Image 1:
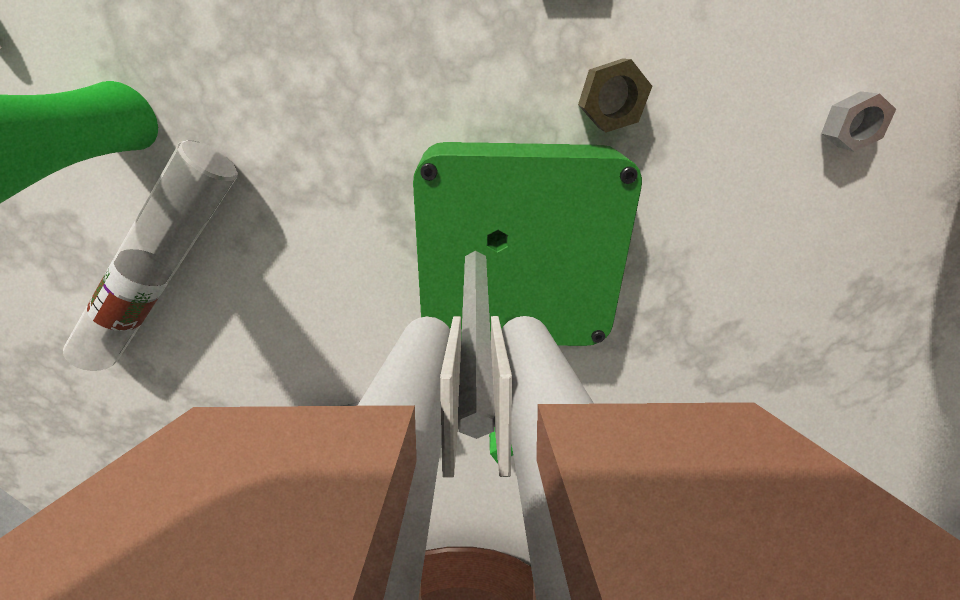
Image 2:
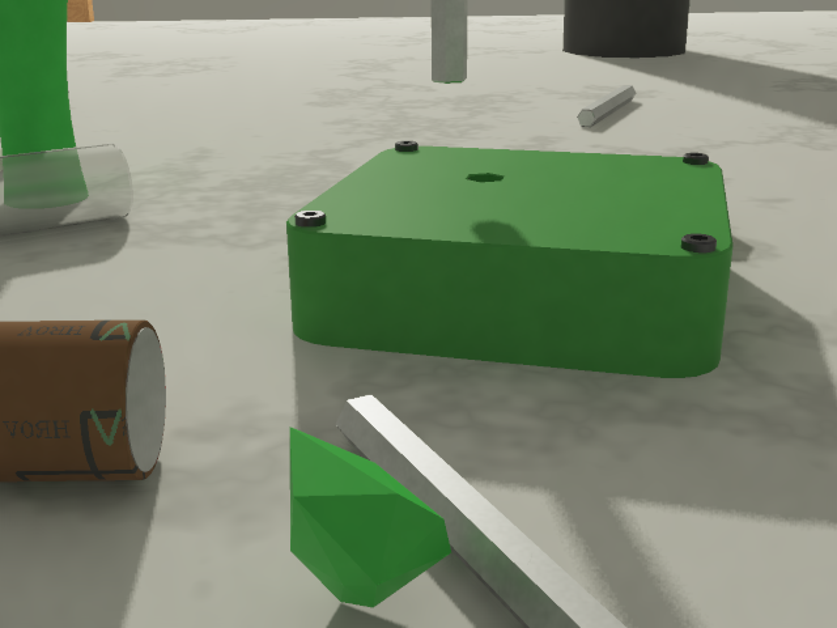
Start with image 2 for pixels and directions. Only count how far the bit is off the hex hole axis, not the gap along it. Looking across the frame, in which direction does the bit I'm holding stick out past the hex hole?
To the left.

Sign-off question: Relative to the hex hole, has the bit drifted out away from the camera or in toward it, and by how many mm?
Out away from the camera, 3 mm

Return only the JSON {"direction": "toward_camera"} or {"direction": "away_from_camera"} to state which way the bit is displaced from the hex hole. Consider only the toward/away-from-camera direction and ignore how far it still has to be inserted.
{"direction": "away_from_camera"}
